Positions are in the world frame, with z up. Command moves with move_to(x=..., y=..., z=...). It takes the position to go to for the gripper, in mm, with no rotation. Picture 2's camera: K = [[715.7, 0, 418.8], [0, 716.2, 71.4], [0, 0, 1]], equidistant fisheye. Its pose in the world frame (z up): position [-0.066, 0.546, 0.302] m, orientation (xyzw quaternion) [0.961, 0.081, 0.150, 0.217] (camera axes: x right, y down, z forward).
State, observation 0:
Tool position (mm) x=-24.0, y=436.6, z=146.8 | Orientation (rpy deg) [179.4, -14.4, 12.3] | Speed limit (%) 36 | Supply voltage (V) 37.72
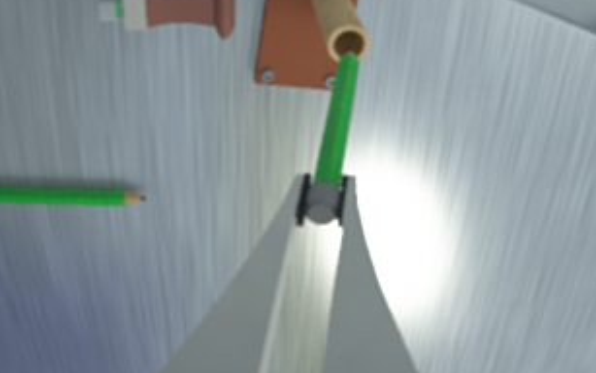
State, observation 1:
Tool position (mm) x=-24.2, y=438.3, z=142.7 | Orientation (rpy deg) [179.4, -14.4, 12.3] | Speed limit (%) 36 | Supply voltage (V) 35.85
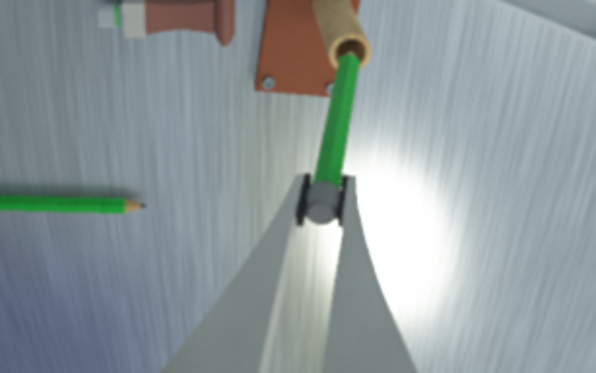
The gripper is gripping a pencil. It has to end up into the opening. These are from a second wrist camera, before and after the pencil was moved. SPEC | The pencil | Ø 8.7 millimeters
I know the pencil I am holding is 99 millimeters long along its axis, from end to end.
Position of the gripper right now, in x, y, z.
x=-24.2, y=438.3, z=142.7

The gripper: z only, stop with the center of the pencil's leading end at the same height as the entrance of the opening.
move_to(x=-24.2, y=438.3, z=140.9)

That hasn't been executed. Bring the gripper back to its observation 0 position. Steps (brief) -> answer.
Now at x=-24.2, y=438.3, z=142.7
Move by x=0.2, y=-1.7, z=4.1
x: -24.2 + 0.2 = -24.0
y: 438.3 - 1.7 = 436.6
z: 142.7 + 4.1 = 146.8
Answer: move_to(x=-24.0, y=436.6, z=146.8)
